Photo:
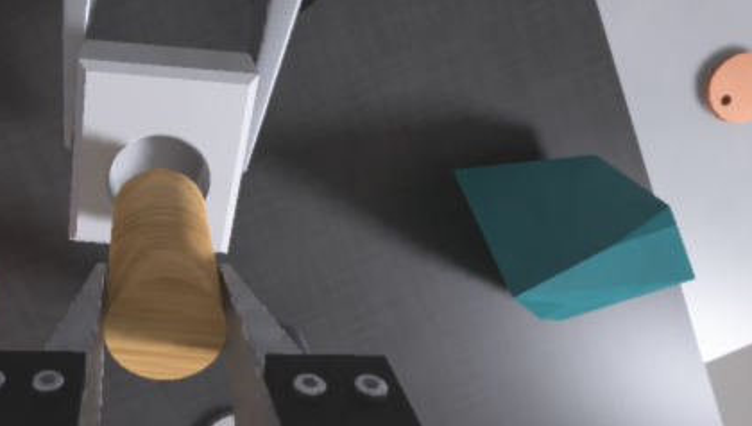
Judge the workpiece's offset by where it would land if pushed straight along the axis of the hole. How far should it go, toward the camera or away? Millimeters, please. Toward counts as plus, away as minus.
+3.8 mm
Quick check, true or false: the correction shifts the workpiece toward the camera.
True
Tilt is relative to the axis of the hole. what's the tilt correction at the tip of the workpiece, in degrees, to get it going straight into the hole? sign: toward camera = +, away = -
+3°
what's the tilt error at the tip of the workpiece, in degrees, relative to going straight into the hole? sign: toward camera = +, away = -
-3°
